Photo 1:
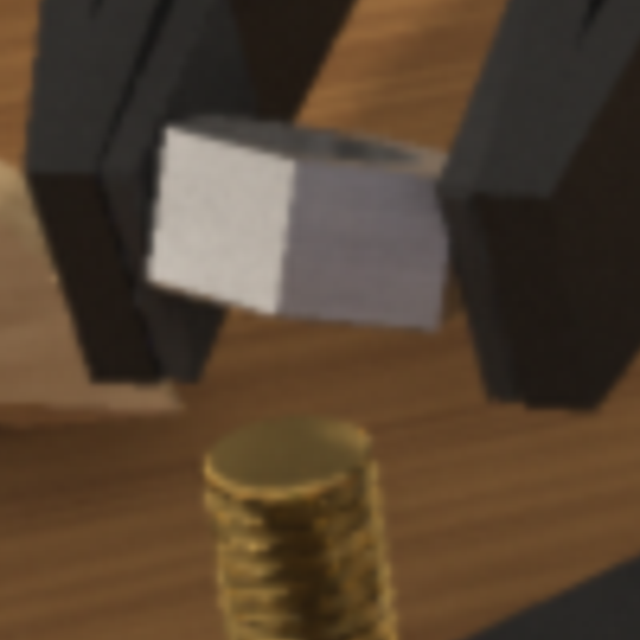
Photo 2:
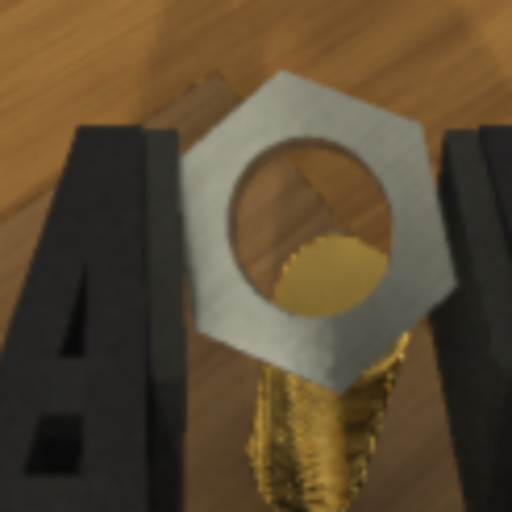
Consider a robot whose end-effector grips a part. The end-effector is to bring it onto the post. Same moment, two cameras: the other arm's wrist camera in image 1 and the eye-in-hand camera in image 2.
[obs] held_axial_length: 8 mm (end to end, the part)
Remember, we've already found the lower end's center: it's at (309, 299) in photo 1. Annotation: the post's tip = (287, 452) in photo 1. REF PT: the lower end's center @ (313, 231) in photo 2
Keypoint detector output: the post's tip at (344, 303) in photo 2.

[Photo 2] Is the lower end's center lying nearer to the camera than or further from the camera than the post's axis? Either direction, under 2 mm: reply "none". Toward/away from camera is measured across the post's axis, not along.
none
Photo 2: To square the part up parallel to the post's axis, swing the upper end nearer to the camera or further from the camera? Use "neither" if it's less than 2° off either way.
further
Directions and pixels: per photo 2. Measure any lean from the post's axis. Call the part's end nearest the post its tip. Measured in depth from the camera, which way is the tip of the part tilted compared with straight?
Away from the camera
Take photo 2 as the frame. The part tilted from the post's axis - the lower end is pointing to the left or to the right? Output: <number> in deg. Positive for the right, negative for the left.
1
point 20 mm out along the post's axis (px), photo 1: (243, 122)
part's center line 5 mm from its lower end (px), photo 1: (320, 209)
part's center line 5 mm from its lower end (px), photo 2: (311, 227)
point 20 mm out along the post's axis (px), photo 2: (374, 179)
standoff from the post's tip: 10.1 mm
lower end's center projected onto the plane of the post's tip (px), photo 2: (302, 290)
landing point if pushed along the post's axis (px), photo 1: (330, 462)
